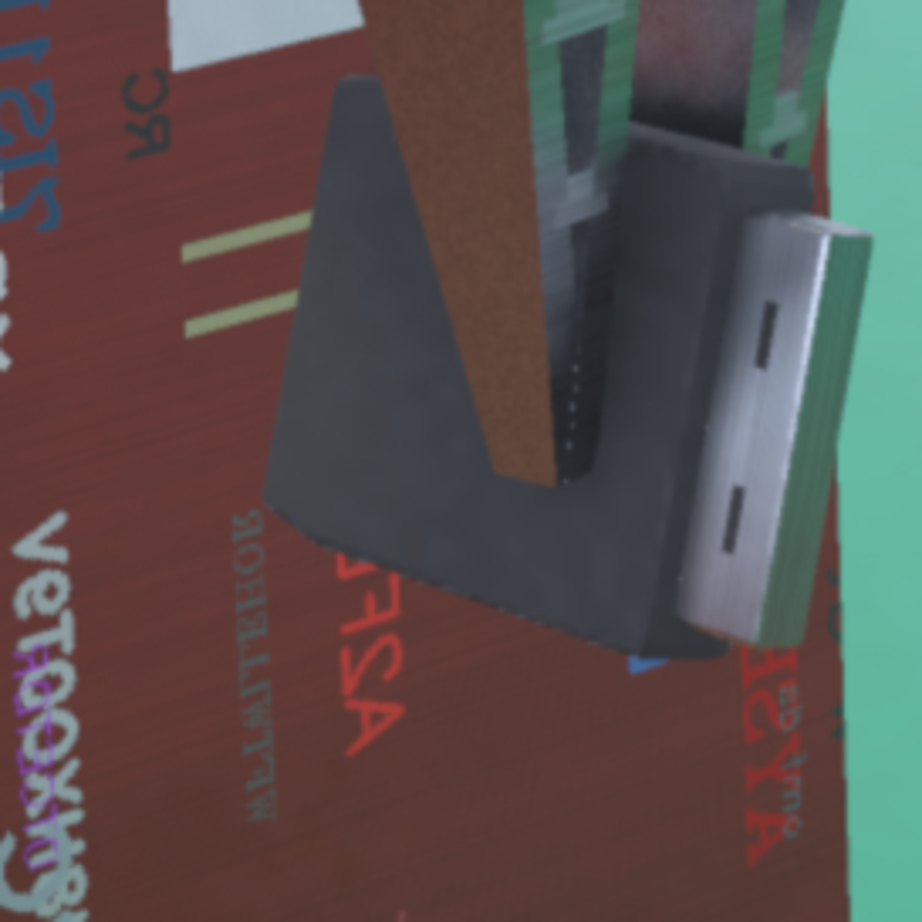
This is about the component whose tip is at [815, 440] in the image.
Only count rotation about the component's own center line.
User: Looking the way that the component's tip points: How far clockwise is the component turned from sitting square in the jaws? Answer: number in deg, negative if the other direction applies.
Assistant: -15

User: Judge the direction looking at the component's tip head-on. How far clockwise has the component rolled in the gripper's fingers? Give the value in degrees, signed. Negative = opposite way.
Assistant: +15
